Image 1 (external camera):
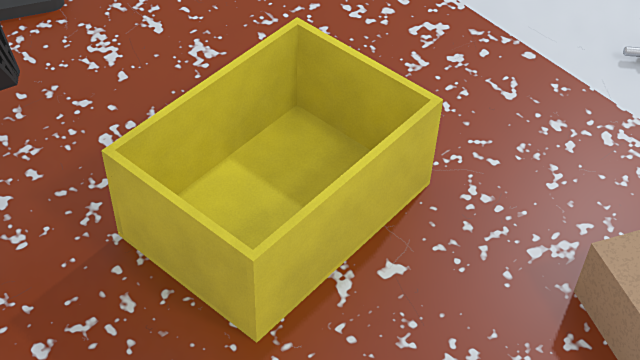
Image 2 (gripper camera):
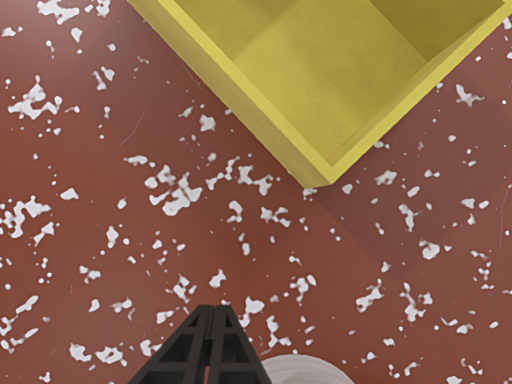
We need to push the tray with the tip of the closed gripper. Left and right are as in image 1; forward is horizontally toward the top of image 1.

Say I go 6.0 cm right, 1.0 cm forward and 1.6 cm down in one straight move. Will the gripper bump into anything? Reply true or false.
false
